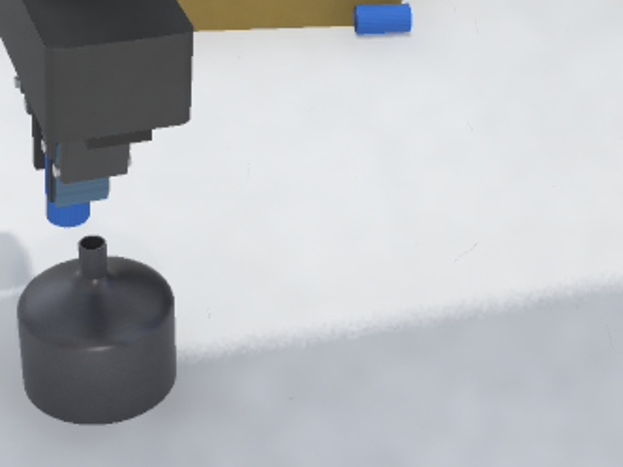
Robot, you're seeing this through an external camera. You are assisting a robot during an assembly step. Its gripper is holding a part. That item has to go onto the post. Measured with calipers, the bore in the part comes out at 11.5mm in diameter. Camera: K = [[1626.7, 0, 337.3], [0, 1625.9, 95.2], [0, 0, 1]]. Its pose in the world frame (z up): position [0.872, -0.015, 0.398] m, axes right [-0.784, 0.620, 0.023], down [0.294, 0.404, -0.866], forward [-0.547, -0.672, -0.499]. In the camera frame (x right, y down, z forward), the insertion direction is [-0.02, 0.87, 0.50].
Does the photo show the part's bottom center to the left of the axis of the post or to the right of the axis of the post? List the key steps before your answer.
Bottom at (67,214), post at (92,242)
Gap along the axis ≈ 13.8 mm
Pushed straight on, it lands at (70,247)
Its miss has a component of 22.2 px to the left
Scale that way ≈ 2.84 px/mm
Offset = 22.2 / 2.84 = 7.8 mm
Final answer: left
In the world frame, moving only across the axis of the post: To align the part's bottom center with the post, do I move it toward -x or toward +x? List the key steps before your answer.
Move to the right ≈ 7.8 mm, along [-0.88, 0.48, 0.00]
Move away from the viewer ≈ 1.5 mm, along [-0.48, -0.88, 0.00]
x: 7.8 × -0.88 + 1.5 × -0.48 = -7.6 mm
Final answer: -x
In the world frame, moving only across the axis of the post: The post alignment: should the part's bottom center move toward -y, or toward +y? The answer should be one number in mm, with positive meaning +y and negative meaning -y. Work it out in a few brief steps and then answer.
Move to the right ≈ 7.8 mm, along [-0.88, 0.48, 0.00]
Move away from the viewer ≈ 1.5 mm, along [-0.48, -0.88, 0.00]
y: 7.8 × 0.48 + 1.5 × -0.88 = 2.4 mm
Final answer: 2.4
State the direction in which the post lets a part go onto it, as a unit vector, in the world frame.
[0.00, 0.00, -1.00]
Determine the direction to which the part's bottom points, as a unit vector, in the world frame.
[0.02, -0.06, -1.00]
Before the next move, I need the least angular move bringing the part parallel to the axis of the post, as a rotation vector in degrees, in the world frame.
[3, 1, 0]
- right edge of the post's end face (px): (106,241)
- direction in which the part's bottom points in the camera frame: [-0.08, 0.85, 0.52]
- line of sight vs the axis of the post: 55 degrees
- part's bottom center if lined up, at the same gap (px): (90,210)
